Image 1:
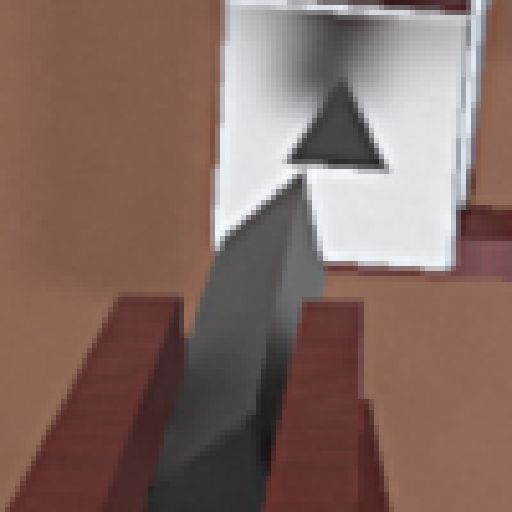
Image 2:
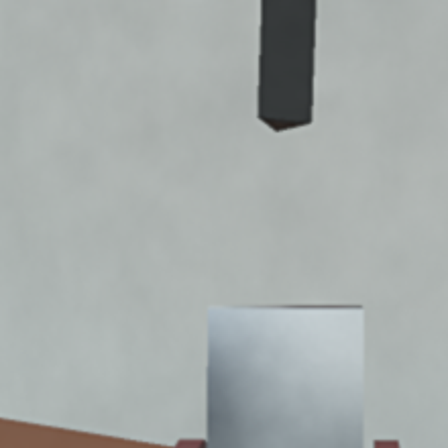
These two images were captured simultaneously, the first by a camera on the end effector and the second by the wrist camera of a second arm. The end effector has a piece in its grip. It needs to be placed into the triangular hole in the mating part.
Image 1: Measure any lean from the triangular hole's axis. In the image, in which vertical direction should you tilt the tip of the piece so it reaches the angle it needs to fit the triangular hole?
Up

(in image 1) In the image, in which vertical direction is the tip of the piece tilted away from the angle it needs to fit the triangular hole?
Down

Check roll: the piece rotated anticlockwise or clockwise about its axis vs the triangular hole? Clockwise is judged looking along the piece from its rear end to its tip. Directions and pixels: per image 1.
clockwise

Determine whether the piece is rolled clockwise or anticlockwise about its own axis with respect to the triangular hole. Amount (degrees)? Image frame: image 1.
clockwise, 15°

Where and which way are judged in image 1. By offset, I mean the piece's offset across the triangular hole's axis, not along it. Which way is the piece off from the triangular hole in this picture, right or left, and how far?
Left, 2.6 mm

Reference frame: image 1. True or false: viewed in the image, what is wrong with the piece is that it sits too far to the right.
False

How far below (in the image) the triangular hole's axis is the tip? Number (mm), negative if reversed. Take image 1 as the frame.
1.1

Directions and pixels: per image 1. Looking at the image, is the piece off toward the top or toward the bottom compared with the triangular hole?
It's off toward the bottom of the image.
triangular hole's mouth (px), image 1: [338, 137]
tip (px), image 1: [283, 226]
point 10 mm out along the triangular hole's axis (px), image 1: [332, 164]
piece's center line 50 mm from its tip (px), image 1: [242, 409]
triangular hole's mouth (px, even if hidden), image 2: [289, 313]
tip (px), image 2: [281, 126]
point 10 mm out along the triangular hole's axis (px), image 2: [289, 238]
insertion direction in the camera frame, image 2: [0.00, 1.00, 0.02]
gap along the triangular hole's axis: 25.6 mm
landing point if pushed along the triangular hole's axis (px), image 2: [280, 316]
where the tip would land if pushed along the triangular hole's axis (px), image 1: [304, 151]

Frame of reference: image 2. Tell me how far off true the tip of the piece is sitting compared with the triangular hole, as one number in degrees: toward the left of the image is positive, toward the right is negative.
2°

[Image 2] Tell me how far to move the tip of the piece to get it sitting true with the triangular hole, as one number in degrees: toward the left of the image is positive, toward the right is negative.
-2°
